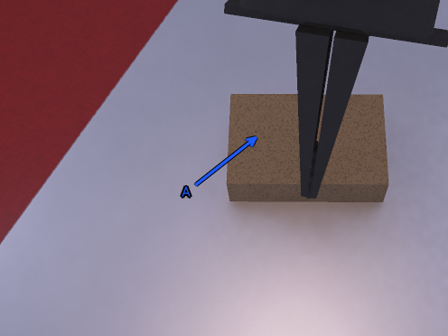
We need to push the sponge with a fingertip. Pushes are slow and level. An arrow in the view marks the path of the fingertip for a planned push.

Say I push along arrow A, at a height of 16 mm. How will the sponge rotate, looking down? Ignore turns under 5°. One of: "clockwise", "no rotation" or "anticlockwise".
clockwise
